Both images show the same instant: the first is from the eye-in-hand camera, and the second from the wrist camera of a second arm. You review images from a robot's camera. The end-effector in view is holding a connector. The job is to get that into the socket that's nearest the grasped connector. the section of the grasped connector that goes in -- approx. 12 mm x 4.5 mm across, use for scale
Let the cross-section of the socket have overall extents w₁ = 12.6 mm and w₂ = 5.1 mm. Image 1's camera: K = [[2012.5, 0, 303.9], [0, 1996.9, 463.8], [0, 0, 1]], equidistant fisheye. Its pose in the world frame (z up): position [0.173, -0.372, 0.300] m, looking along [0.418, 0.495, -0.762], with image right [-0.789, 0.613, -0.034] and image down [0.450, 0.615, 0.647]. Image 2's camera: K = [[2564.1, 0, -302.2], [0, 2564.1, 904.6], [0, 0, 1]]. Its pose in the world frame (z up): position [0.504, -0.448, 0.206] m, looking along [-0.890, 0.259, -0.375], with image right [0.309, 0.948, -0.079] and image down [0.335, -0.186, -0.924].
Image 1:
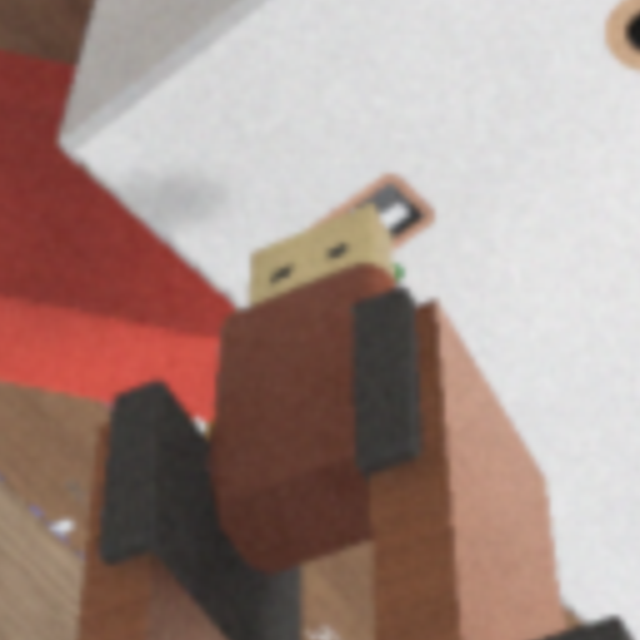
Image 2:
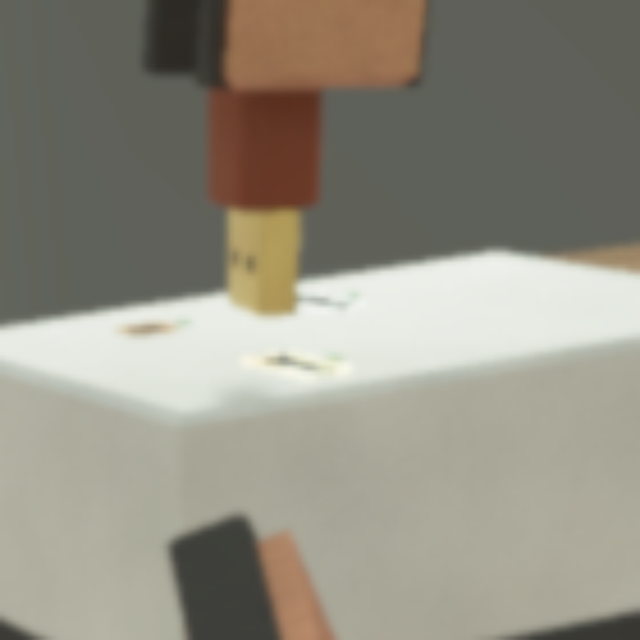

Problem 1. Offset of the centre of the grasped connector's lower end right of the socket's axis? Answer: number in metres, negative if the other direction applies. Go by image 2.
-0.0039
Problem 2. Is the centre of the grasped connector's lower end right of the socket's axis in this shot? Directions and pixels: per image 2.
No
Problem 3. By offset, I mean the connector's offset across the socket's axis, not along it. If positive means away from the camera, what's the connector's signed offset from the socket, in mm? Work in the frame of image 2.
-2.6 mm
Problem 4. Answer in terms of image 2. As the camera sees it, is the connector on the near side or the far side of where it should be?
the near side
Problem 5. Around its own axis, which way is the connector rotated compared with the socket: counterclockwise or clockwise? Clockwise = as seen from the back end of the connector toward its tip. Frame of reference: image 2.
Clockwise
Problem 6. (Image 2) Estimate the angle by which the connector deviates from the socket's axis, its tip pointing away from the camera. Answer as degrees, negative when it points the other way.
-1
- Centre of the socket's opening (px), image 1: [357, 235]
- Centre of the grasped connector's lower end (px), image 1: [321, 245]
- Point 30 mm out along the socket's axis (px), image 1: [351, 441]
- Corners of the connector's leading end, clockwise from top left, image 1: [249, 251], [372, 201], [394, 239], [272, 288]
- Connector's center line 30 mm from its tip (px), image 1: [315, 464]
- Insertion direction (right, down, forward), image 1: [0.03, -0.65, 0.76]
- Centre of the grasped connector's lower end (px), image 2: [262, 309]
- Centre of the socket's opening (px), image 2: [296, 365]
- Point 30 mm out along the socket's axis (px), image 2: [298, 99]
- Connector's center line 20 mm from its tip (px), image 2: [263, 130]
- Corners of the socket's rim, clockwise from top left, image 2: [247, 361], [284, 355], [346, 369], [308, 376]
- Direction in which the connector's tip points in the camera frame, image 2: [0.07, 0.93, 0.36]
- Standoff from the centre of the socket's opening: 0.0071 m
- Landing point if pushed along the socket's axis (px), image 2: [261, 370]
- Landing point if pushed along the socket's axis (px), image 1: [323, 202]
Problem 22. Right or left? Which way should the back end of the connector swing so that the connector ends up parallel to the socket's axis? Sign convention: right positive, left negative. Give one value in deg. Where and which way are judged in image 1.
-1
